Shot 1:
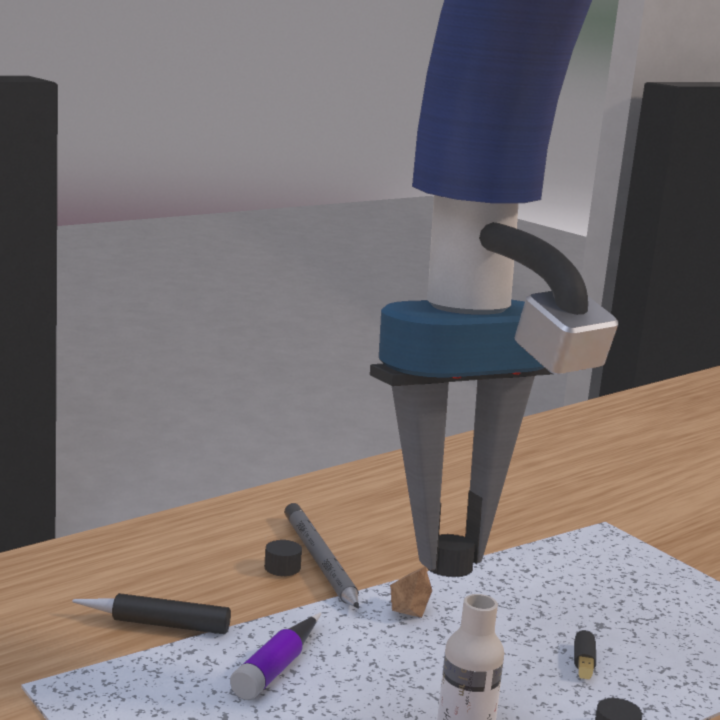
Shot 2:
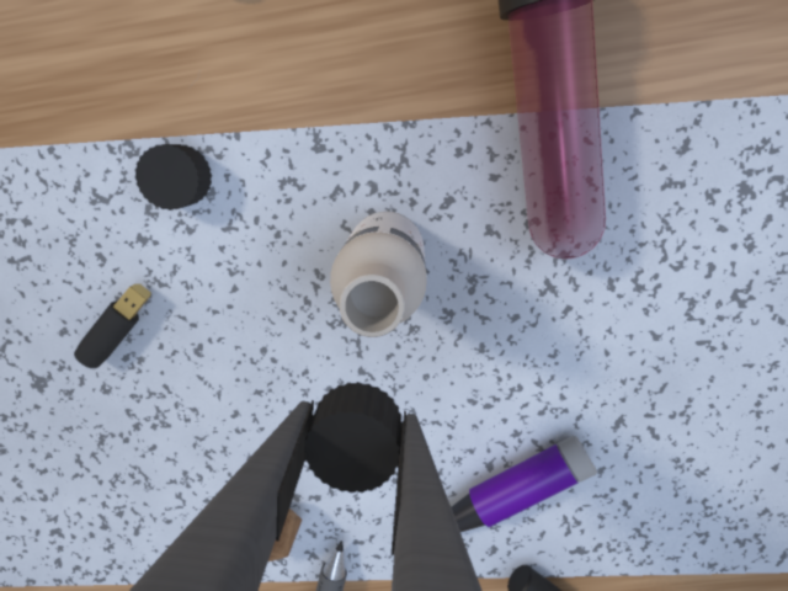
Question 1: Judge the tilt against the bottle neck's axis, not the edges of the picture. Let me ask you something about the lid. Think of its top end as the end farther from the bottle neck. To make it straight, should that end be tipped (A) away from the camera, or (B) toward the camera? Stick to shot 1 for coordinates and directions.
B

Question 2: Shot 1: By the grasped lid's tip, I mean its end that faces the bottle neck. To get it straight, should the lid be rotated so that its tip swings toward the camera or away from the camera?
Away from the camera

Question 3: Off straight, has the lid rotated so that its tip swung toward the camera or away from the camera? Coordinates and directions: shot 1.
Toward the camera

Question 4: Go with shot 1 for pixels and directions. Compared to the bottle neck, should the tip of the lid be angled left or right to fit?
Left.

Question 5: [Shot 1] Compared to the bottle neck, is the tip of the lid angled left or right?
Right.

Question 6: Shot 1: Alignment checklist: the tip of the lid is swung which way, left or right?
right

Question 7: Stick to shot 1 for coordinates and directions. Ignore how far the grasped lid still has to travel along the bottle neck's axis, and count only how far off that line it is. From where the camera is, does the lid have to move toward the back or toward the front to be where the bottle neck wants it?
front

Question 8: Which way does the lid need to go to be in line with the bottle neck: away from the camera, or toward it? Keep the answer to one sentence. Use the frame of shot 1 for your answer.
It needs to go toward the camera.

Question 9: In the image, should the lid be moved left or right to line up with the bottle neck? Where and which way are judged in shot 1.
Right

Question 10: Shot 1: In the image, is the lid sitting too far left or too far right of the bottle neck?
Left
